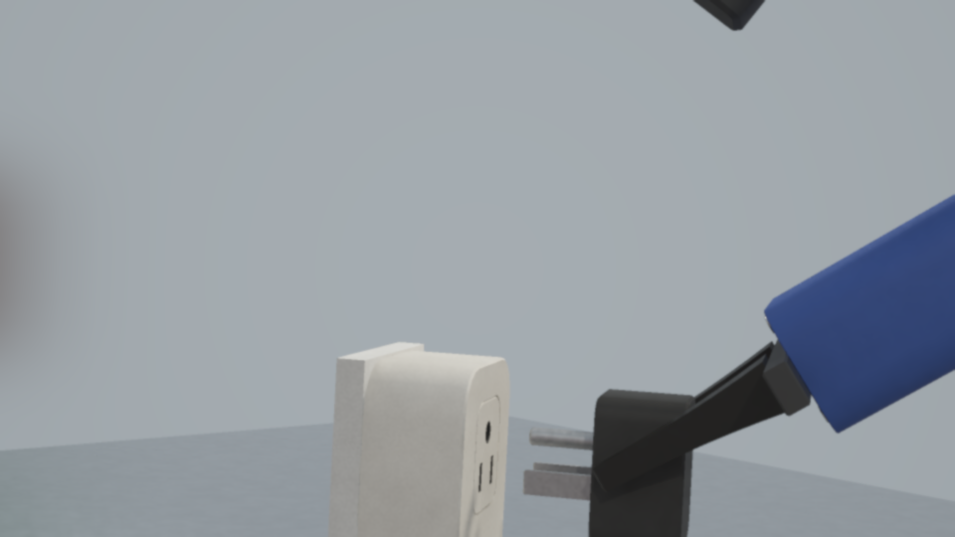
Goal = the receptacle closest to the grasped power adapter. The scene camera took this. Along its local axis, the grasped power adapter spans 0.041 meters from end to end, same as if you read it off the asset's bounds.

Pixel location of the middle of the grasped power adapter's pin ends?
(529, 458)
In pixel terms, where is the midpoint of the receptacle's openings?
(486, 454)
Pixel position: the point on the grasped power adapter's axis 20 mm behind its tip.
(605, 464)
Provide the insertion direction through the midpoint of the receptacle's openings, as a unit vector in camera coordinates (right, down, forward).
[-0.97, -0.06, 0.23]
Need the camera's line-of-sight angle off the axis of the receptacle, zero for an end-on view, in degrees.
77
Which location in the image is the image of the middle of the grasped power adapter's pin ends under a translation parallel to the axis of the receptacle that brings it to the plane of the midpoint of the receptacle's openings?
(487, 454)
